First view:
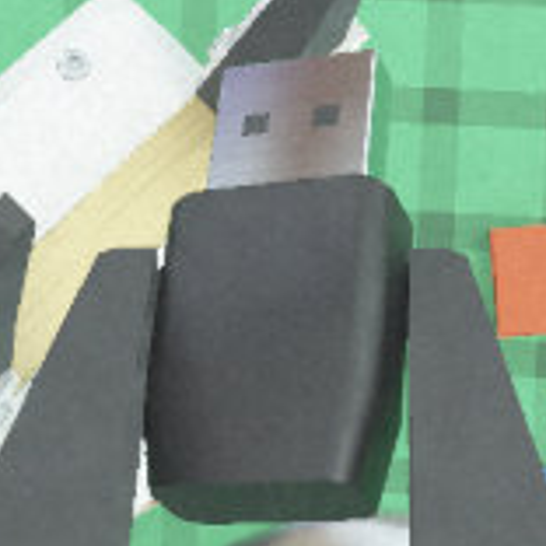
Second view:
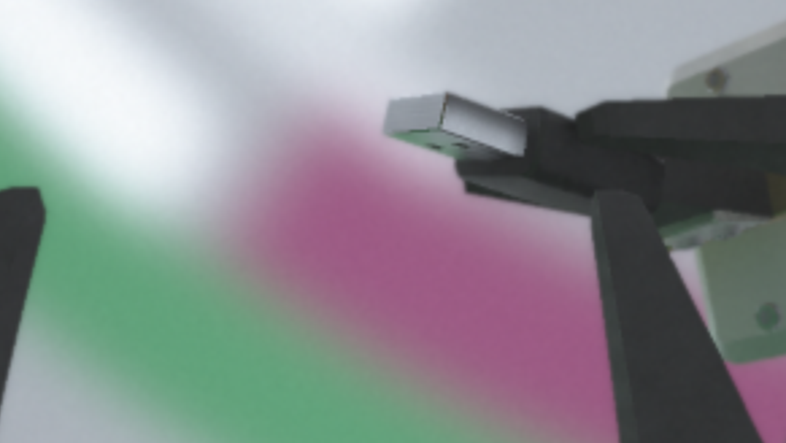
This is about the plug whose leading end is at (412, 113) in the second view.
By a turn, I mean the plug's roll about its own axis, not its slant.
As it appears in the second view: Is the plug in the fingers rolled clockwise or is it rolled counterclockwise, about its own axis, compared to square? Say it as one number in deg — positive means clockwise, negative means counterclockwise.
16.8
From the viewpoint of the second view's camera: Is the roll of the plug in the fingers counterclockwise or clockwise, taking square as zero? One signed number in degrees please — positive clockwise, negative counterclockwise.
16.8
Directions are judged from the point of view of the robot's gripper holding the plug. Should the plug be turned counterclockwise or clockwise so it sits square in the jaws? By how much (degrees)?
16.8° clockwise
